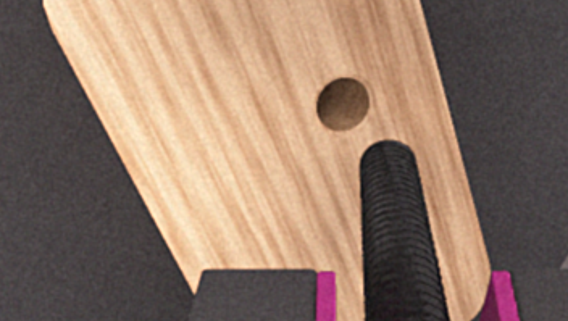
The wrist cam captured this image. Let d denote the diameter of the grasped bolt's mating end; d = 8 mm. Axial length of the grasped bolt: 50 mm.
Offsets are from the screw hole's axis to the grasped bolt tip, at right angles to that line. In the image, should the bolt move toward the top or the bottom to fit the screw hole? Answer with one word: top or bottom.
top
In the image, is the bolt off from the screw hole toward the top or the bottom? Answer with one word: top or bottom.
bottom
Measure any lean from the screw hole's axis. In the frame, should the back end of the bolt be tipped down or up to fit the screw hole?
up
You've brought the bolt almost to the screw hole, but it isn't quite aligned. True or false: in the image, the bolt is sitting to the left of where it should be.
True
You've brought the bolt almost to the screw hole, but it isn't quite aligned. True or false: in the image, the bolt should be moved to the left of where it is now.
False
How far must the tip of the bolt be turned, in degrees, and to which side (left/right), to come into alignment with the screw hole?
19 degrees, left
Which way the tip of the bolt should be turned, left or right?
It should be turned to the left.
